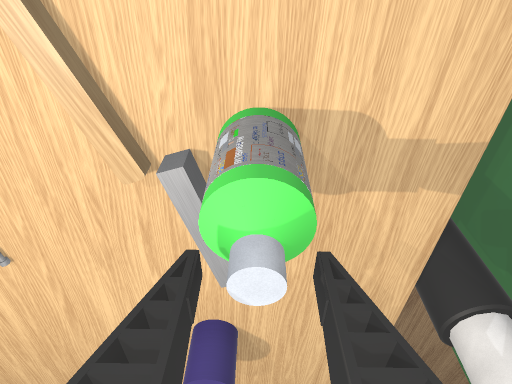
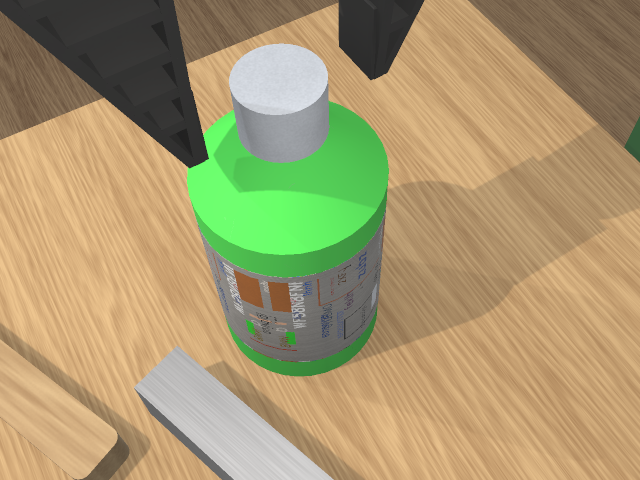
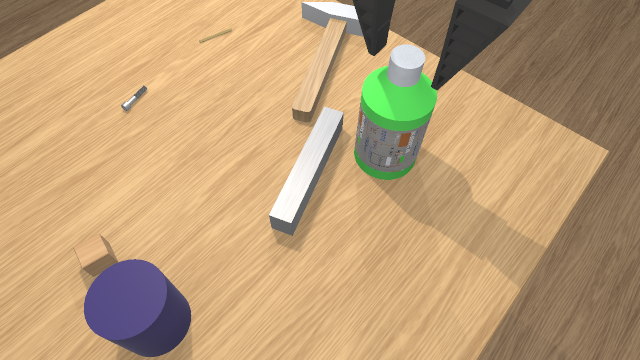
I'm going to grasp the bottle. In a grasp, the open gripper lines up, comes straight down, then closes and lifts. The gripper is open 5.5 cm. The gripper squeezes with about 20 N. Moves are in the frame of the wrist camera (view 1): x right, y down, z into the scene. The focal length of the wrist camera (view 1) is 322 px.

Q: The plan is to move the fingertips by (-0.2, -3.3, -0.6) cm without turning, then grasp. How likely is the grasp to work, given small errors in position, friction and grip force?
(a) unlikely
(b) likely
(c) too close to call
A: a
